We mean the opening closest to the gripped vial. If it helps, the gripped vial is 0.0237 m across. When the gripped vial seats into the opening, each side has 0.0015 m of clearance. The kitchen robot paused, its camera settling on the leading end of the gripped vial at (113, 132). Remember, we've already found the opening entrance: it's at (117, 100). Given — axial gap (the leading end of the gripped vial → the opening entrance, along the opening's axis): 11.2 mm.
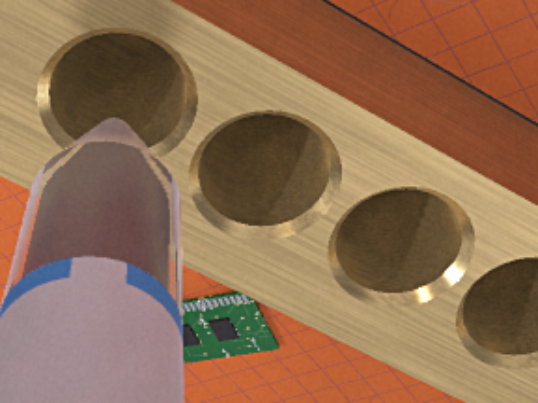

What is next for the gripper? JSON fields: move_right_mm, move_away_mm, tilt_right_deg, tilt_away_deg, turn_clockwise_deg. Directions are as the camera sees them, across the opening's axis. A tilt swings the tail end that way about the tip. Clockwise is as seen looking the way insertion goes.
{"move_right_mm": 0.0, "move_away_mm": 0.0, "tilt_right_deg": 0, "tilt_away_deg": 0, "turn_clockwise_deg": 0}
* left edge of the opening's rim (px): (47, 92)
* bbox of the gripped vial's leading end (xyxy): [97, 117, 130, 146]
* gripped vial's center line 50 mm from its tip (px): (88, 349)
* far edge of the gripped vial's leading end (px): (112, 146)
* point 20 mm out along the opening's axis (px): (110, 160)
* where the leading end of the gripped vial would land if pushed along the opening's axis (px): (117, 100)
